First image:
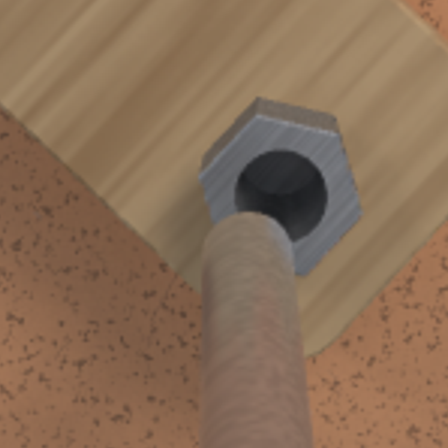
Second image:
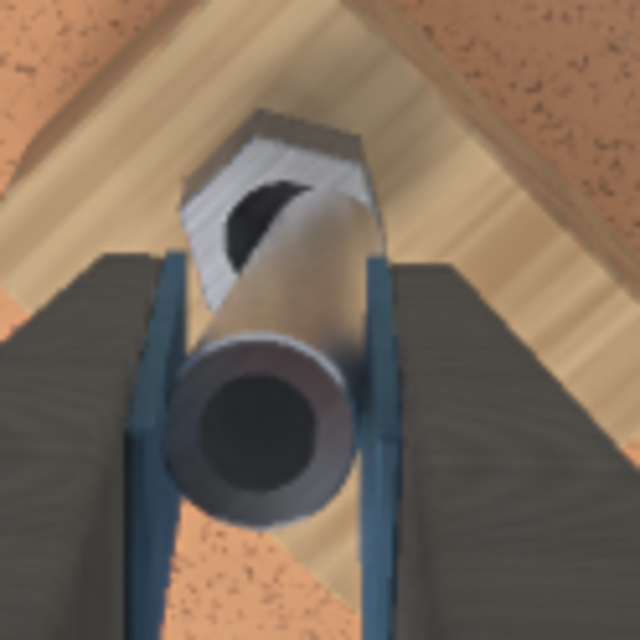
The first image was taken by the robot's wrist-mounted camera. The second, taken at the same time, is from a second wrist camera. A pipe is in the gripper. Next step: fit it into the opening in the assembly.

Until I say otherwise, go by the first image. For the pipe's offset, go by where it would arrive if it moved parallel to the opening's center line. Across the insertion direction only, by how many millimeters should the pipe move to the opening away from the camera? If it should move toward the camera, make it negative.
-3.7 mm
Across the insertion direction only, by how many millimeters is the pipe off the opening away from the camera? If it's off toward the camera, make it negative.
+3.7 mm
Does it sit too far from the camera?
Yes.
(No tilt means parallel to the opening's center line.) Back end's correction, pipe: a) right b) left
b
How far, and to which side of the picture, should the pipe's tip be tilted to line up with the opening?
3° to the right
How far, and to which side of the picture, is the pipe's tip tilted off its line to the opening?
3° to the left
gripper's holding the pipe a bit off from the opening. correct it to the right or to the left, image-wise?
to the right
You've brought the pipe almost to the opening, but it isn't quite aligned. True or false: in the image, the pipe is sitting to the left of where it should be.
True
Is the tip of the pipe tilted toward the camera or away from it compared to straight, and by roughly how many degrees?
Toward the camera, 12°
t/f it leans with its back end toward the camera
false
